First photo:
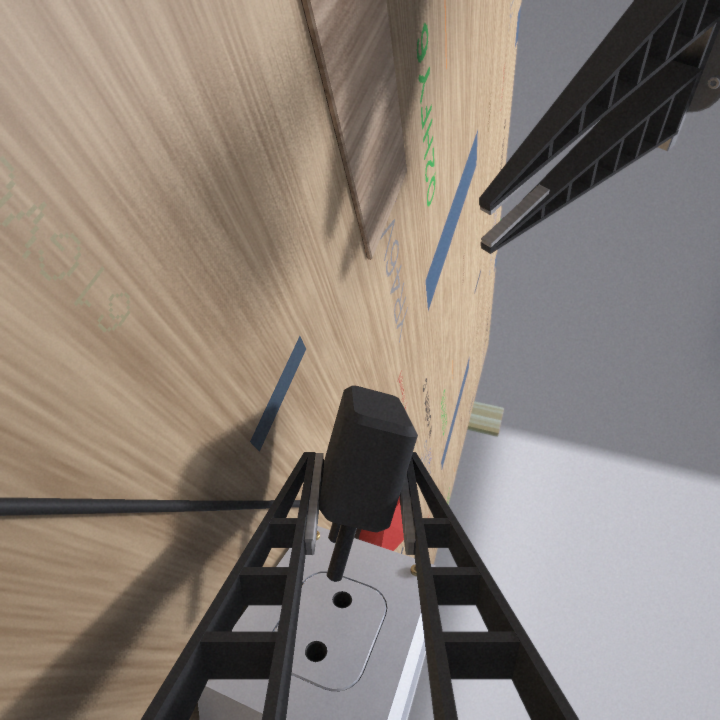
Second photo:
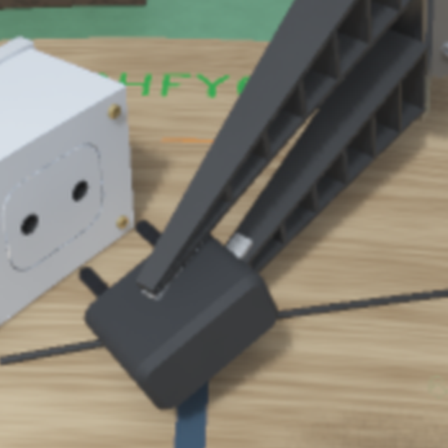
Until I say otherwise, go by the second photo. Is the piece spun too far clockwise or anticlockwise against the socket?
anticlockwise
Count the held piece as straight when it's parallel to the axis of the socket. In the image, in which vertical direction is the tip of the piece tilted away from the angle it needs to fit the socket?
Up
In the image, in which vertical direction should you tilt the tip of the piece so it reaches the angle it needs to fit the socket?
Down
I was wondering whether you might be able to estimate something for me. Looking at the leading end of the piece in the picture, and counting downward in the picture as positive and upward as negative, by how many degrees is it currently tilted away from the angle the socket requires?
-9°
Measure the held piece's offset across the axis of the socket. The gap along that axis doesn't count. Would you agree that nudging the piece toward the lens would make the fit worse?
Yes
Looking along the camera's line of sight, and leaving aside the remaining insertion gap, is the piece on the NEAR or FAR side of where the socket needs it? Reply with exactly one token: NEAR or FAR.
NEAR
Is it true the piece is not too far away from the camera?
Yes
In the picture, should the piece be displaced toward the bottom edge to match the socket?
No
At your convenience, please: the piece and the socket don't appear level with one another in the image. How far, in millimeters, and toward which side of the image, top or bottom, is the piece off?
Toward the bottom, 2.3 mm
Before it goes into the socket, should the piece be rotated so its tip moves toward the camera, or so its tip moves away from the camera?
It should be rotated so its tip moves toward the camera.
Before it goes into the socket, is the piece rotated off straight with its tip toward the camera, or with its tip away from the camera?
It's rotated with its tip away from the camera.
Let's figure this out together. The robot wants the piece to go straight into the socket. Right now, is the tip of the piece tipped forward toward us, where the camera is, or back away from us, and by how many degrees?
Back away from us, 16 degrees.
